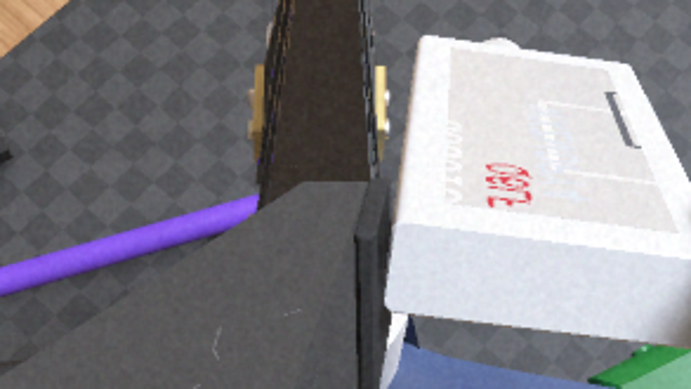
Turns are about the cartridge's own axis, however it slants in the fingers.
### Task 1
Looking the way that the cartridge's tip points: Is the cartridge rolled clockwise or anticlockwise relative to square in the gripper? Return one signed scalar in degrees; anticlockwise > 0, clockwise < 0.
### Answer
-9.0
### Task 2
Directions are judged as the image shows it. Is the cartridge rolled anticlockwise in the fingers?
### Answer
no
